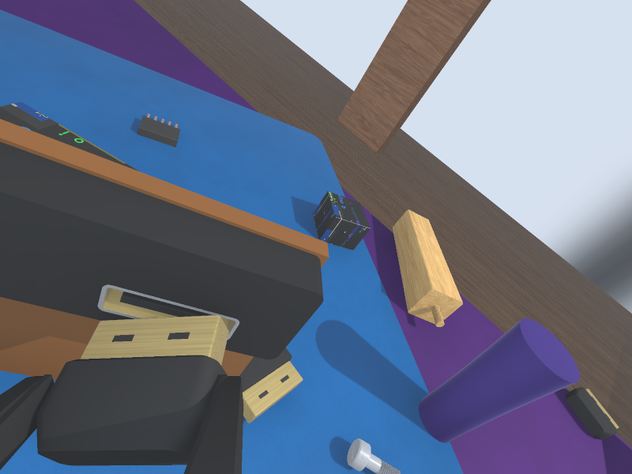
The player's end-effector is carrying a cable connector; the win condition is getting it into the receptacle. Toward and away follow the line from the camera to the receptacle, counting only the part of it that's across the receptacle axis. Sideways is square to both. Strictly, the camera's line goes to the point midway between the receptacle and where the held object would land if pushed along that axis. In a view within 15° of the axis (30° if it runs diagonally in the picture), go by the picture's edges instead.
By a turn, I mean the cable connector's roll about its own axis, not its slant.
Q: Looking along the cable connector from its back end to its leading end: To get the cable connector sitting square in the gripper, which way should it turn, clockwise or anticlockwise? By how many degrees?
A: 7 deg clockwise
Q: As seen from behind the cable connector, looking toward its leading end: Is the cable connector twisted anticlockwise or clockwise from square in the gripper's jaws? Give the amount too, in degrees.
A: 7 deg anticlockwise
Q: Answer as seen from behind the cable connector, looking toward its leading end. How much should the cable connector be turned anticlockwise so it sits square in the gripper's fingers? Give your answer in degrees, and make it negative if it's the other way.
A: -7
